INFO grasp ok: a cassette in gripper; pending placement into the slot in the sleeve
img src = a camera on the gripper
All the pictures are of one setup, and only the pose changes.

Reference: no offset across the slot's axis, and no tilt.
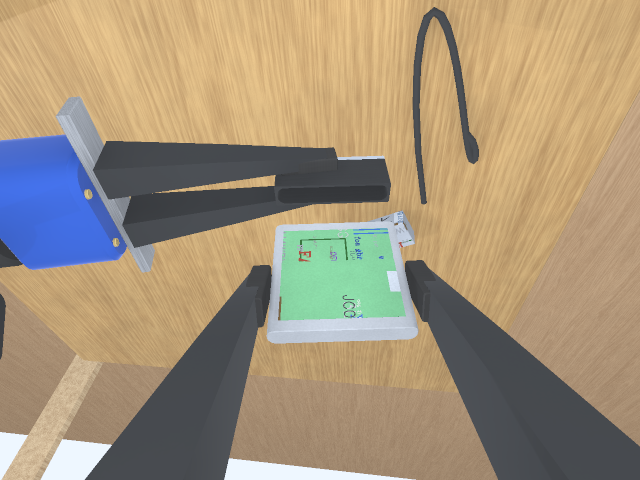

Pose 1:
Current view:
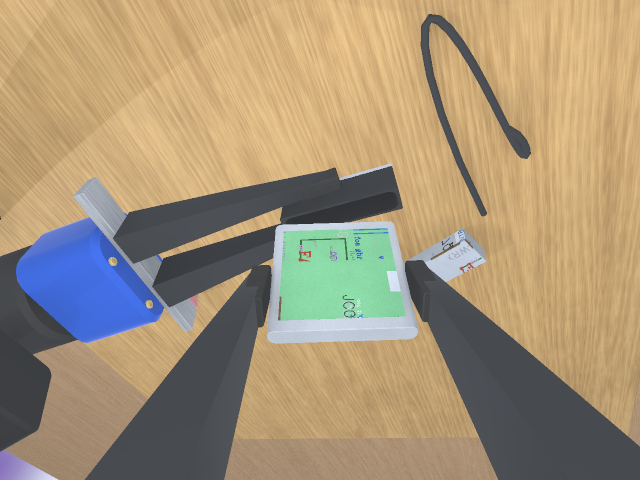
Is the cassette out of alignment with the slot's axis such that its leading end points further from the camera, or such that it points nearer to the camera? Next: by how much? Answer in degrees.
Nearer, 8.5 deg

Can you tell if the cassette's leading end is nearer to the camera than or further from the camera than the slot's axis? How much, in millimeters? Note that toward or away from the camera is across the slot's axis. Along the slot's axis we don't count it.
Further, 1.9 mm

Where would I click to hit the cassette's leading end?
(335,229)

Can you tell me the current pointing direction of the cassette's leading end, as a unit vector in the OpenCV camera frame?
[-0.02, -0.71, 0.70]

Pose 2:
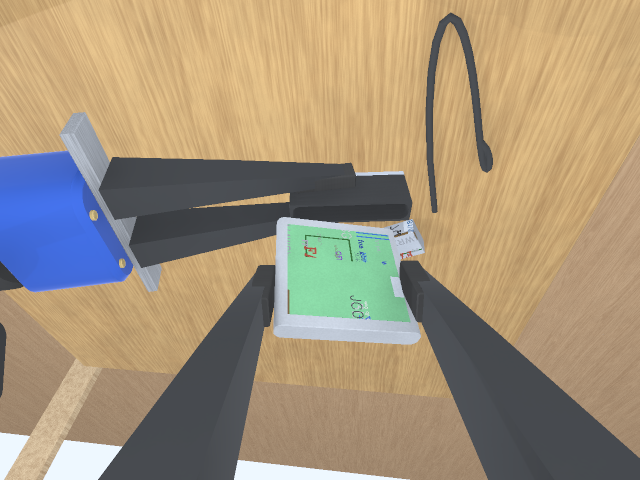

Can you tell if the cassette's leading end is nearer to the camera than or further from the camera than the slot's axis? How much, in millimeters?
Nearer, 1.0 mm

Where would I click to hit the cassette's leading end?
(336,229)

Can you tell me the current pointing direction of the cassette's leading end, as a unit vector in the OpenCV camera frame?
[-0.06, -0.71, 0.70]

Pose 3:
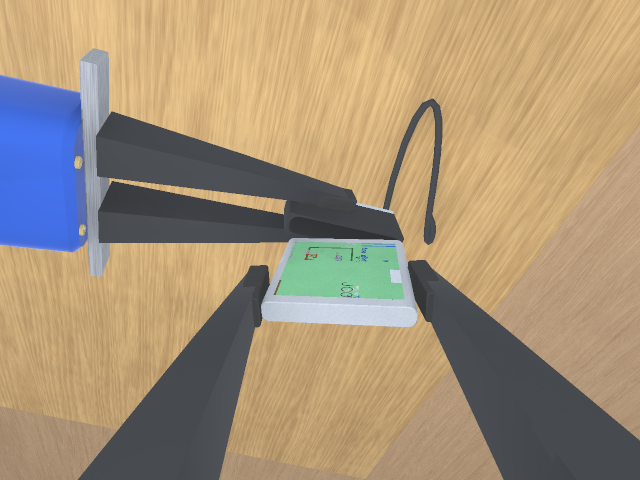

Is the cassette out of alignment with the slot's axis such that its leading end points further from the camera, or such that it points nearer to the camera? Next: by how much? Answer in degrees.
Further, 14.5 deg

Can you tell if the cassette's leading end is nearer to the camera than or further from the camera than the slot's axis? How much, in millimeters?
Further, 2.3 mm

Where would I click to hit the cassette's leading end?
(344,246)

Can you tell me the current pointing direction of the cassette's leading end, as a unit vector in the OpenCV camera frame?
[0.11, -0.41, 0.91]

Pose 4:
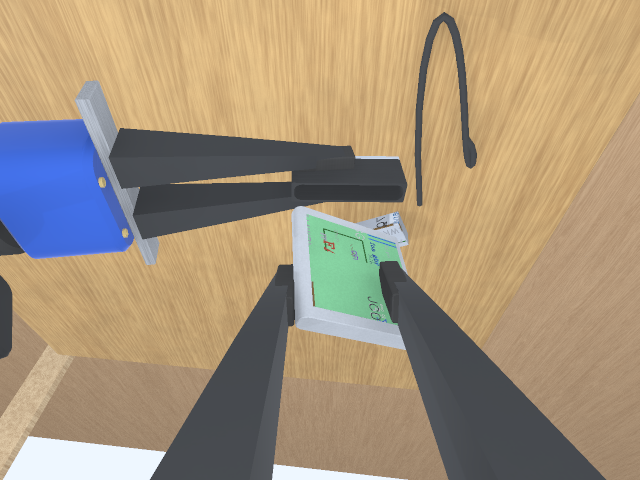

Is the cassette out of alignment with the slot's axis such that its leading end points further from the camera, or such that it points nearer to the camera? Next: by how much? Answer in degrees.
Nearer, 1.2 deg

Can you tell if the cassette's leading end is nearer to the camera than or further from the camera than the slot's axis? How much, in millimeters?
Nearer, 1.1 mm

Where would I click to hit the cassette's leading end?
(347,227)

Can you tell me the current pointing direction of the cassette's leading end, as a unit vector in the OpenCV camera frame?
[-0.07, -0.72, 0.69]

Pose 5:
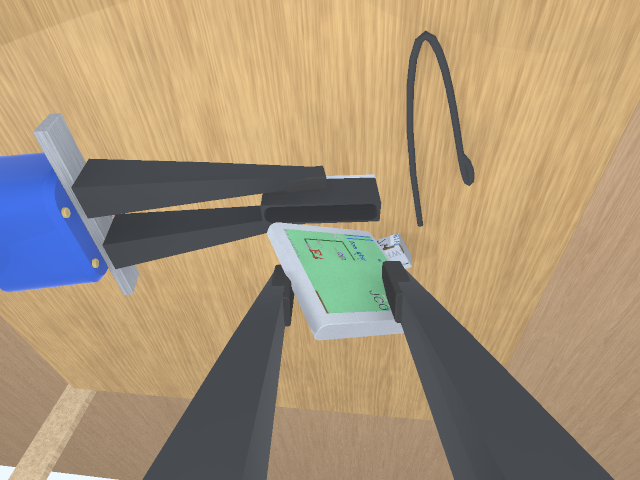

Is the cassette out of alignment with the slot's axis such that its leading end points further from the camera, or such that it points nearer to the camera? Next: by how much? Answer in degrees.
Nearer, 1.7 deg

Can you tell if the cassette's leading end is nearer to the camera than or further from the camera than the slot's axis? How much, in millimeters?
Nearer, 0.4 mm

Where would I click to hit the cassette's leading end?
(322,233)

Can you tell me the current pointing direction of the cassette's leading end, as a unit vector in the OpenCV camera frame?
[-0.38, -0.63, 0.68]

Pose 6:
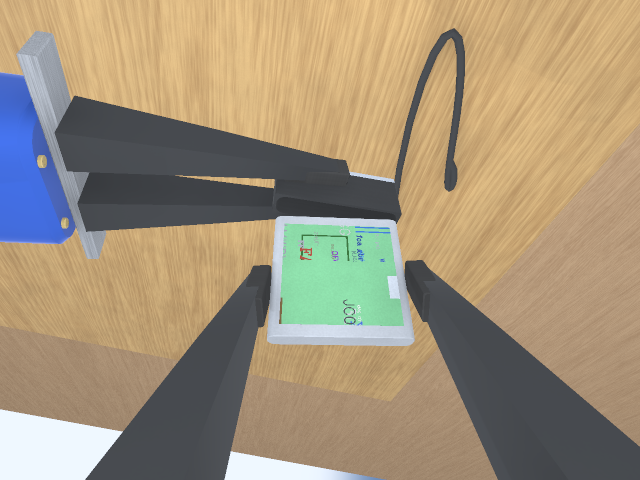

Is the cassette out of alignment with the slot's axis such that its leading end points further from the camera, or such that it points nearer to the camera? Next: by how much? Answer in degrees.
Nearer, 6.3 deg

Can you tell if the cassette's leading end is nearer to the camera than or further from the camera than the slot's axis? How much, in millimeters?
Further, 2.8 mm

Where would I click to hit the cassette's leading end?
(336,223)

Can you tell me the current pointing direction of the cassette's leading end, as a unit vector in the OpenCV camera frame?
[-0.01, -0.81, 0.59]
